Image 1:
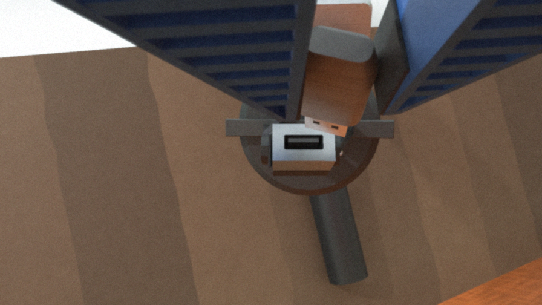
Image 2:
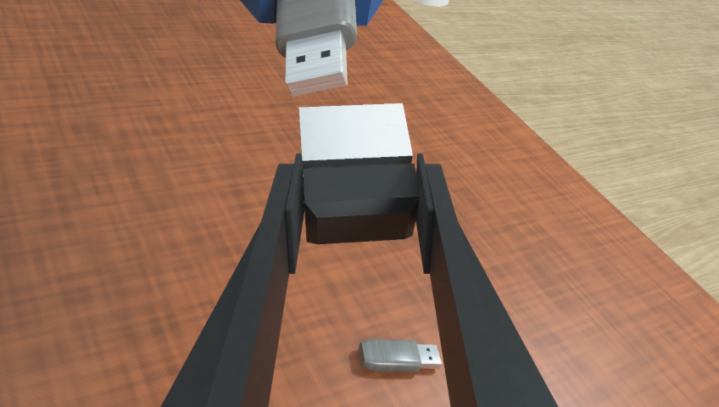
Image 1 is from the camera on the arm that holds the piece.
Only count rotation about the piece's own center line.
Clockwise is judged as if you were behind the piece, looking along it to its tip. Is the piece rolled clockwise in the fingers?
Yes
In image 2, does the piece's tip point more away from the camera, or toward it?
Toward
